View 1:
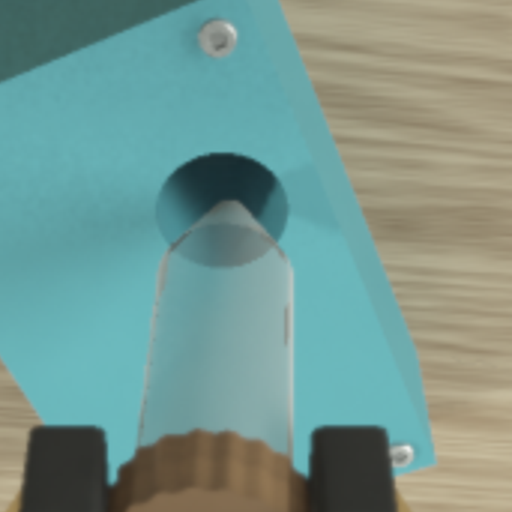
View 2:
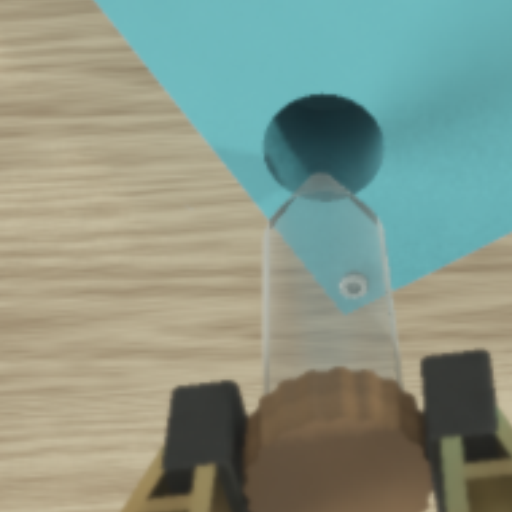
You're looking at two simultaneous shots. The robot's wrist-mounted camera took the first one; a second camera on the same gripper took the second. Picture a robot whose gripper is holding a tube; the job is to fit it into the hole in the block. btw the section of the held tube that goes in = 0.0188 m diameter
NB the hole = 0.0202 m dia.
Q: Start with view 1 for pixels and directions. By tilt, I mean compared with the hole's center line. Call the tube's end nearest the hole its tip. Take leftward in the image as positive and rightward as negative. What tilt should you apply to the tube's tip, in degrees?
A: 3°
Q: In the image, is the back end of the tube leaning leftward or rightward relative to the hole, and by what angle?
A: Leftward, 3°
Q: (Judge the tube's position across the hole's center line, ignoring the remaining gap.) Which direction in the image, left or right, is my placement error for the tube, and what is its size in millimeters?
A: Right, 1.1 mm
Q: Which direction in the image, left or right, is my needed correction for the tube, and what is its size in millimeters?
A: Left, 1.1 mm
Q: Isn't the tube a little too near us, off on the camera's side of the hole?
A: Yes
